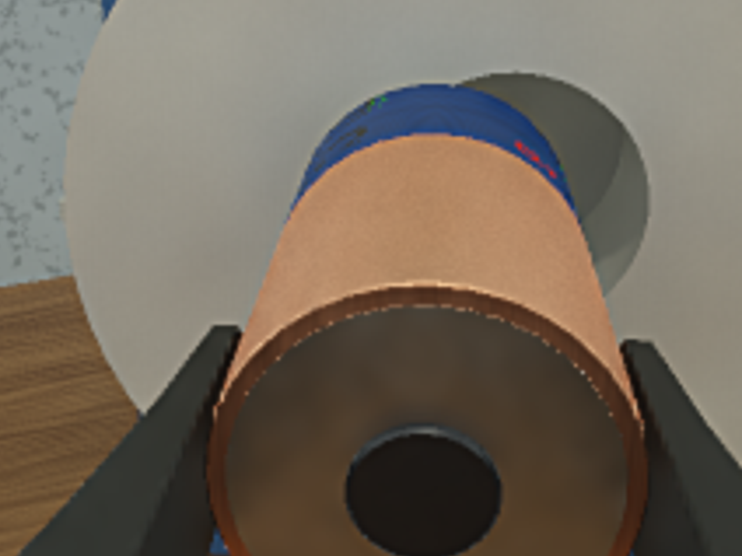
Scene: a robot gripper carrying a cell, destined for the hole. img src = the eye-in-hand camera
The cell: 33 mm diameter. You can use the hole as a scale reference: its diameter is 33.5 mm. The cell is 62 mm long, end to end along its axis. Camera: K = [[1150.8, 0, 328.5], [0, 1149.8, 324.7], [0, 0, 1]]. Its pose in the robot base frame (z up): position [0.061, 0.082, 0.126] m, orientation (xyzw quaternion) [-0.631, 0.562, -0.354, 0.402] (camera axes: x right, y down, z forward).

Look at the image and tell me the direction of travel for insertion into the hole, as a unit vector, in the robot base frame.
[1.00, 0.00, 0.00]
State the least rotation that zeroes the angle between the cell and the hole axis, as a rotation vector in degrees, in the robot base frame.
[0, -1, -1]
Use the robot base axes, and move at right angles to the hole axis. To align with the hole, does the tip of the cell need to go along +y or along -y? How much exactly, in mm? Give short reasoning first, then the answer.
Move right ≈ 9.1 mm, along [0.00, -1.00, 0.02]
Move to the far side ≈ -0.7 mm, along [0.00, -0.02, -1.00]
y: 9.1 × -1.0 + -0.7 × -0.02 = -9.1 mm
Final answer: 9.1 mm -y
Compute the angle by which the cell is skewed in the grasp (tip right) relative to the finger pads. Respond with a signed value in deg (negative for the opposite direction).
0
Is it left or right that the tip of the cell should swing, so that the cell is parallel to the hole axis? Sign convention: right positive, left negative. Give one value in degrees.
1
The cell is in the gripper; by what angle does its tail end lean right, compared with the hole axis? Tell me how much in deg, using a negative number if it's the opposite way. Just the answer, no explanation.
1
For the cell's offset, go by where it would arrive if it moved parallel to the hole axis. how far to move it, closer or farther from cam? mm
closer, 0.7 mm
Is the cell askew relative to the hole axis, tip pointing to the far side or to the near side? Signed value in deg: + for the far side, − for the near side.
1
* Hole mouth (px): x=508, y=209
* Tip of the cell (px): x=432, y=217
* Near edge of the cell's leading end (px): x=434, y=83
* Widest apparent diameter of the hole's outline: 278 px
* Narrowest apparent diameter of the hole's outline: 258 px
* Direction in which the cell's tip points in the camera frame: [0.09, -0.42, 0.90]
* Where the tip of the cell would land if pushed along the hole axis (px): x=433, y=213
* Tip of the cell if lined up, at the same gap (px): x=508, y=212
